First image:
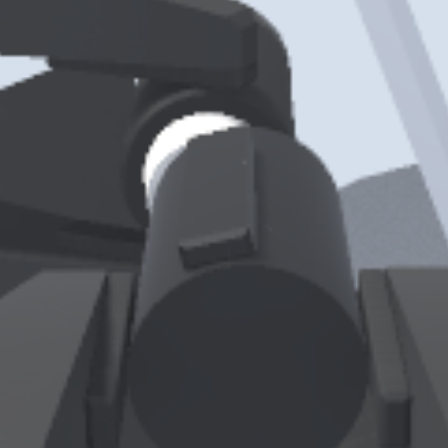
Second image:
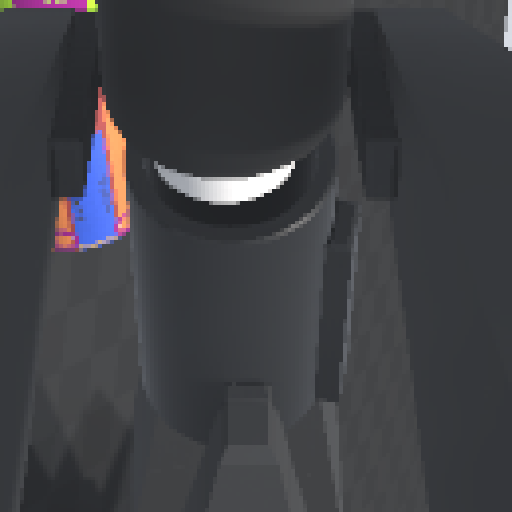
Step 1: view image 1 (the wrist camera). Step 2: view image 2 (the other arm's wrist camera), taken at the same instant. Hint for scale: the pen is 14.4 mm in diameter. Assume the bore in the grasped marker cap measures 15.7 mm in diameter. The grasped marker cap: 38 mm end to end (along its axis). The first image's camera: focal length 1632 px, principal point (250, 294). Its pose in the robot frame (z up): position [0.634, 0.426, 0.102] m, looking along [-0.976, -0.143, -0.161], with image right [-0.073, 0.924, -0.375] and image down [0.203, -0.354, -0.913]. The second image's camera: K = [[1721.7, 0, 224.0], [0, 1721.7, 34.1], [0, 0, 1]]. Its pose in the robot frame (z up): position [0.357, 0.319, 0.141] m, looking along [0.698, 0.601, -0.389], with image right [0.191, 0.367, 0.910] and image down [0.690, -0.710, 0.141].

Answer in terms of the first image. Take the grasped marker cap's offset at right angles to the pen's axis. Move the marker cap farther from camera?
Yes
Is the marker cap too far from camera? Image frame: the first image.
No
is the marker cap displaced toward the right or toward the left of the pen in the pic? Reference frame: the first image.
toward the right
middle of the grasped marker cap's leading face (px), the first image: (246, 217)
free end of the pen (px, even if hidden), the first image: (207, 214)
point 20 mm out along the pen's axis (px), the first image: (203, 289)
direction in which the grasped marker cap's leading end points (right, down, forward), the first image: [0.00, -0.38, 0.92]
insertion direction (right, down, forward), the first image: [-0.01, -0.39, 0.92]
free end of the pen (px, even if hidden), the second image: (224, 173)
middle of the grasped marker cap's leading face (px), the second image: (230, 154)
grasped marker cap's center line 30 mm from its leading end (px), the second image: (231, 327)
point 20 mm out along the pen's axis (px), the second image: (224, 296)
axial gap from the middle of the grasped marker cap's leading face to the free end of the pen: 2.7 mm
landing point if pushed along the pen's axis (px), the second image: (230, 136)
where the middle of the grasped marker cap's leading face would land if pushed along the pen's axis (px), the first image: (246, 208)
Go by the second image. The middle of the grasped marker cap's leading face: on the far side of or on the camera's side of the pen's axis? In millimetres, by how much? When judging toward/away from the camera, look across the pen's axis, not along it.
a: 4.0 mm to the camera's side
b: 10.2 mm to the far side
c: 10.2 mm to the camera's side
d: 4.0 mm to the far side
d
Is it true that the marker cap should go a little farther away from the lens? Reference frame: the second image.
No
